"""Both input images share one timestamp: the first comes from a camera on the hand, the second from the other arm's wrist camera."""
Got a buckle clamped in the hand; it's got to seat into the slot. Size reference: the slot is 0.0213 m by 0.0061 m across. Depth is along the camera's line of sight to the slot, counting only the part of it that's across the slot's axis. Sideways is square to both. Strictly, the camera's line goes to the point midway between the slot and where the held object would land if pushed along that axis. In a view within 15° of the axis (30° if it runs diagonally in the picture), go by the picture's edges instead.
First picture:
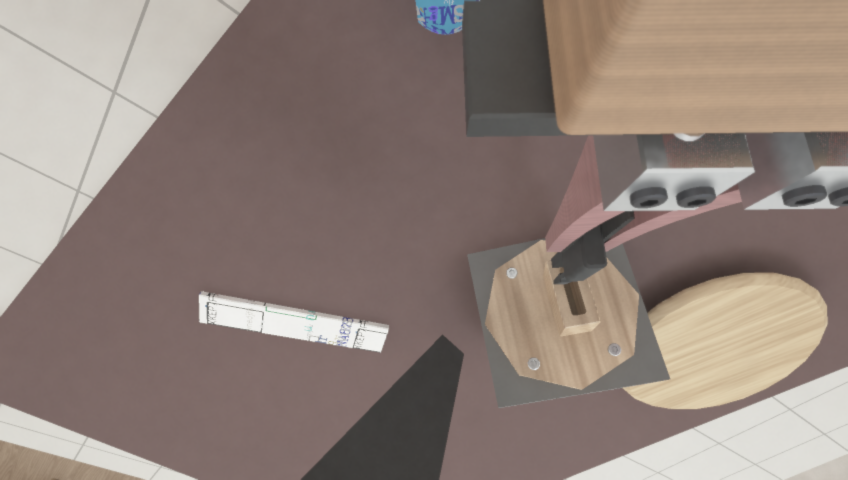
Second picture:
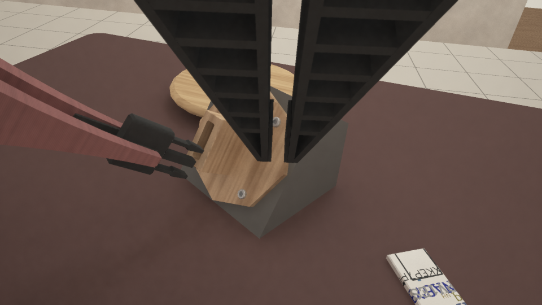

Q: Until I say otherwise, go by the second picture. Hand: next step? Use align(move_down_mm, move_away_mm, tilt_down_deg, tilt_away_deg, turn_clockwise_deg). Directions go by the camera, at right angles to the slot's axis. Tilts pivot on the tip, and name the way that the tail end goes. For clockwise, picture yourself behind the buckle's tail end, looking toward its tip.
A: align(-12.4, -0.2, 8, -7, -7)
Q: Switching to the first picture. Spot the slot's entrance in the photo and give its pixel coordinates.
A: (572, 290)
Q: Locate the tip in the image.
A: (557, 263)
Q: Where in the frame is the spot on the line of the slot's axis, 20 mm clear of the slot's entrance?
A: (578, 277)
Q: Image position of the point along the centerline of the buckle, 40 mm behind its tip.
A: (589, 234)
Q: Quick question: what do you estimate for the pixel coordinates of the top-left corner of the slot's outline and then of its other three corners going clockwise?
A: (558, 268), (572, 265), (587, 313), (572, 316)
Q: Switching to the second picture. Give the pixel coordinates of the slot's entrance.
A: (203, 140)
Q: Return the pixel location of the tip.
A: (193, 162)
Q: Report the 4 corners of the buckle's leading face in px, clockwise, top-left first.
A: (200, 145), (204, 150), (185, 179), (182, 173)
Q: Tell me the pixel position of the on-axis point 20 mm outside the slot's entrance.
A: (173, 134)
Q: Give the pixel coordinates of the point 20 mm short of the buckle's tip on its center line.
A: (160, 151)
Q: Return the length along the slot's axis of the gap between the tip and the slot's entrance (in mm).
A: 4.0 mm
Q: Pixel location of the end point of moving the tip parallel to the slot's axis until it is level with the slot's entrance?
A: (198, 163)
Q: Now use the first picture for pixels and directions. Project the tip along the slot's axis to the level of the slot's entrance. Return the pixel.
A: (556, 266)
